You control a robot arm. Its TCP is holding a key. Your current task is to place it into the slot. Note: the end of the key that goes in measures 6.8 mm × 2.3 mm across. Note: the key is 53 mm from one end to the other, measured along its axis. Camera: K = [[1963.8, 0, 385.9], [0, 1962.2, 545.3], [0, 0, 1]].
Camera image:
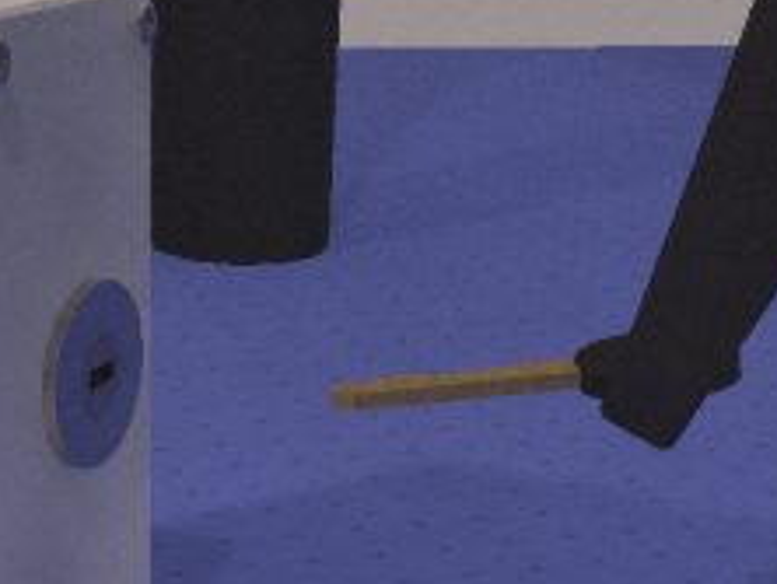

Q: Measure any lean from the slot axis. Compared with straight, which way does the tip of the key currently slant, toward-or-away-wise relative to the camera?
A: Toward the camera

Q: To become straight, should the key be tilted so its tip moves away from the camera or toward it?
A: It should be tilted so its tip moves away from the camera.

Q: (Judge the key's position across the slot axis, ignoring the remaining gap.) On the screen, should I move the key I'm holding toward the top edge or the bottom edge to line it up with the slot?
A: bottom

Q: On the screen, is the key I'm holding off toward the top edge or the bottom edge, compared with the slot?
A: top

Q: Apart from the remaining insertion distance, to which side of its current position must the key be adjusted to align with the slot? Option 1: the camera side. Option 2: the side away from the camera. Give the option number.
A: 2

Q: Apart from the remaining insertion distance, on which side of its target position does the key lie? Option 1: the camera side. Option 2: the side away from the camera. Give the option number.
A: 1

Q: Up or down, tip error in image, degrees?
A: Down 15°
